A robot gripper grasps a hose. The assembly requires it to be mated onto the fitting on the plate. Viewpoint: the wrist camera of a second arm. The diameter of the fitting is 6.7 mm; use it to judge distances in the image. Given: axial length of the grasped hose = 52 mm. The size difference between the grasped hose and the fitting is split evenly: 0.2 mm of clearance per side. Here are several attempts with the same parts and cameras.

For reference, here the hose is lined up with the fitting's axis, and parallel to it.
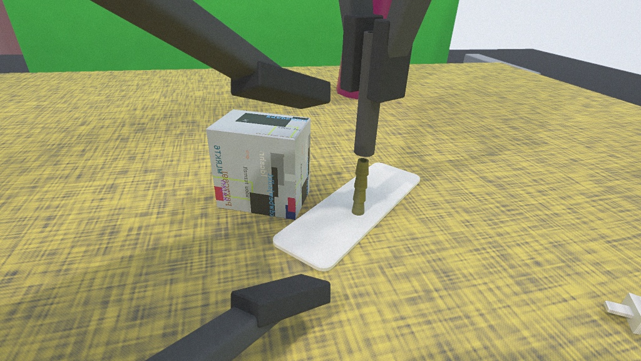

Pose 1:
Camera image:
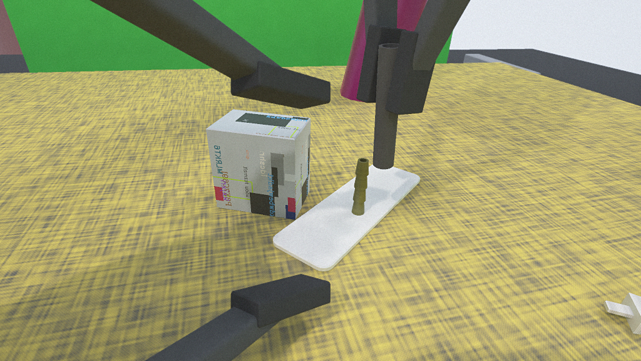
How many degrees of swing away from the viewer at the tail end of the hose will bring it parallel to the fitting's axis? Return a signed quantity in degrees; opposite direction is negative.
3
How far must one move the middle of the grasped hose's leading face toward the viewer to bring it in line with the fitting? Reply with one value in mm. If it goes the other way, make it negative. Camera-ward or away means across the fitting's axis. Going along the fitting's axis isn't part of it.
-3.0
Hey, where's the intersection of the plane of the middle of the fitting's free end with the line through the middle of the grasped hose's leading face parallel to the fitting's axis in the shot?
(383, 165)

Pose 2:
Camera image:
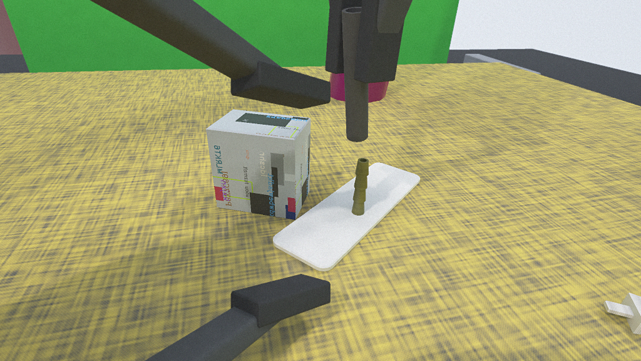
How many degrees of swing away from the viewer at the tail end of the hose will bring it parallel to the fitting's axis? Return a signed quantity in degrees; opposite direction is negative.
8
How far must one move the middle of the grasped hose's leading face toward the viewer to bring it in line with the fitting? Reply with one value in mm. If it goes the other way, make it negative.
-3.5
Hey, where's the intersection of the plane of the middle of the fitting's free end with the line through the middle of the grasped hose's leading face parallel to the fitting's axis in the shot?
(354, 163)

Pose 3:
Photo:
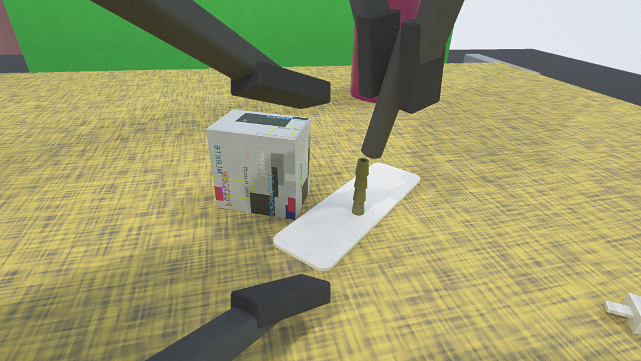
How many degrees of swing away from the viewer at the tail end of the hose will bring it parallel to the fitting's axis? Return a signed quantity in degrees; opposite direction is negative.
10
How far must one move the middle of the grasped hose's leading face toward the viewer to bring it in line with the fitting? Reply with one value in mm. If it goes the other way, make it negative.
-6.3
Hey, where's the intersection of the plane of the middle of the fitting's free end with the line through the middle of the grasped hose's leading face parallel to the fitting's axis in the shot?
(369, 167)

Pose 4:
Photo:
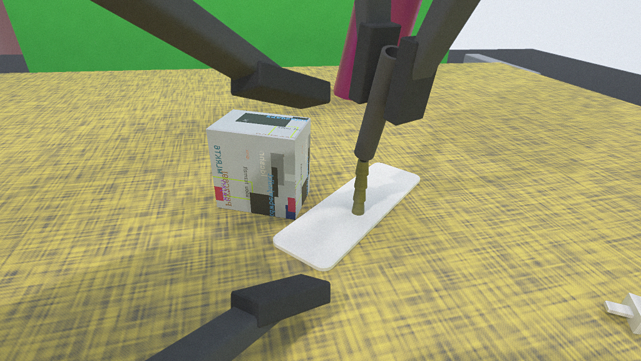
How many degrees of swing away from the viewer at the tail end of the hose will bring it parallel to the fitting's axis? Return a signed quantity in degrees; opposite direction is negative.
20
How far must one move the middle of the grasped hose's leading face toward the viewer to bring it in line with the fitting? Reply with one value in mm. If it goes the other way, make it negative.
0.0
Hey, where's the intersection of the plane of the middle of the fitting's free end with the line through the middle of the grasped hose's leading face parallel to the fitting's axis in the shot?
(363, 160)

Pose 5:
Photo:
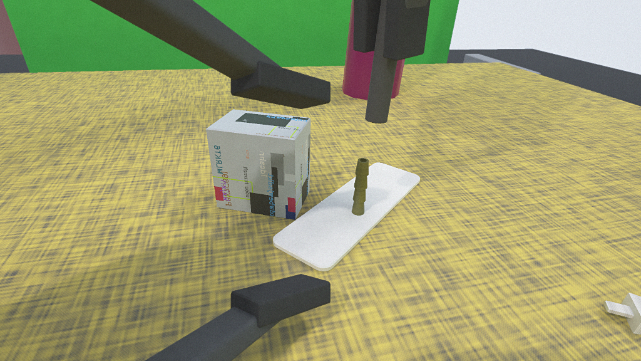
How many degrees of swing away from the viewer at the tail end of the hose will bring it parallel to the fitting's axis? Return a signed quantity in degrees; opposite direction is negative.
-3
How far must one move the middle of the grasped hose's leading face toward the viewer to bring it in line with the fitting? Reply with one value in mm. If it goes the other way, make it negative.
-3.1
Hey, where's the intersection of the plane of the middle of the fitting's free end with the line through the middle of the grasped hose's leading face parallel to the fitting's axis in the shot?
(370, 164)
